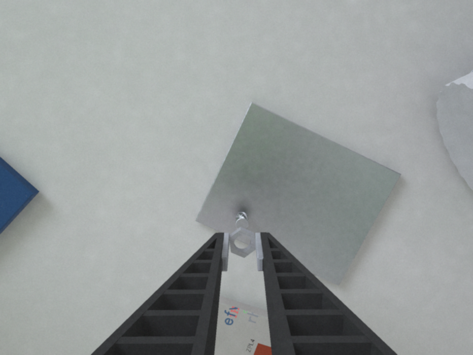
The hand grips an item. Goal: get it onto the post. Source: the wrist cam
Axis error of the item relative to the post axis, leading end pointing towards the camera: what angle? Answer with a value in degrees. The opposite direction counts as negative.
-6
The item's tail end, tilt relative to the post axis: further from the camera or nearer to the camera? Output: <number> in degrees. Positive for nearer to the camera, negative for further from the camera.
6
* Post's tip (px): (241, 224)
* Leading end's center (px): (242, 240)
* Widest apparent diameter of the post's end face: 13 px
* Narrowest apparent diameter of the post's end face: 12 px
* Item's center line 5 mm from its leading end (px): (242, 243)
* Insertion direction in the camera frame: [0.00, -0.20, 0.98]
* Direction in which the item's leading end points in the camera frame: [-0.03, -0.10, 0.99]
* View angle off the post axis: 17 degrees
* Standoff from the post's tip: 23.4 mm
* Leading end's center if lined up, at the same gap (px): (242, 242)
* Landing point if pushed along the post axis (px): (241, 222)
